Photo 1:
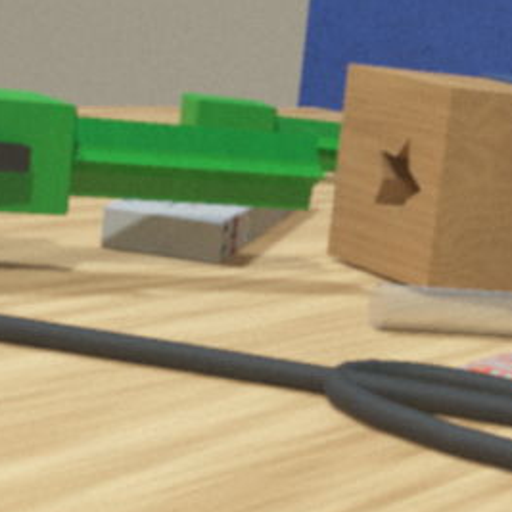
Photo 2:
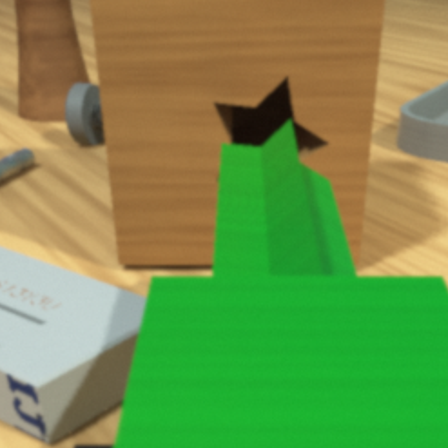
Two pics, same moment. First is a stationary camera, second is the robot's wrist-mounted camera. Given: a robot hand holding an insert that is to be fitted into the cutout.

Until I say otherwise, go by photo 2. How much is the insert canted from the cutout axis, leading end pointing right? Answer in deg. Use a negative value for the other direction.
0
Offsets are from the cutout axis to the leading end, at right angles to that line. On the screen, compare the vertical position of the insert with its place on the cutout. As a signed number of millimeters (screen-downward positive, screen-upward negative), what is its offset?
-1.3 mm
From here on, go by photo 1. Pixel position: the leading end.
[306, 171]
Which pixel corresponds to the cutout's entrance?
[396, 182]
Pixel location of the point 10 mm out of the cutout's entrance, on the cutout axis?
[366, 180]
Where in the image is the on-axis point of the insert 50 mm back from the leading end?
[140, 159]
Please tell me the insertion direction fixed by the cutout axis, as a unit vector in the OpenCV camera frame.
[0.80, -0.01, 0.60]
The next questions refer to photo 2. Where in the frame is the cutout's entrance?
[265, 143]
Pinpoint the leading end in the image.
[270, 180]
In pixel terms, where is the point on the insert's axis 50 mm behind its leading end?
[281, 298]
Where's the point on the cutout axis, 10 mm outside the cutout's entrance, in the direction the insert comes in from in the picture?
[266, 157]
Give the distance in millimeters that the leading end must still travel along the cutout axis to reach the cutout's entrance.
29.5 mm
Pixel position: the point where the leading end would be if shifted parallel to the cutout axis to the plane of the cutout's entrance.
[266, 137]
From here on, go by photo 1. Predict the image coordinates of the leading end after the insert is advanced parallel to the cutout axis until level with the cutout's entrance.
[397, 177]
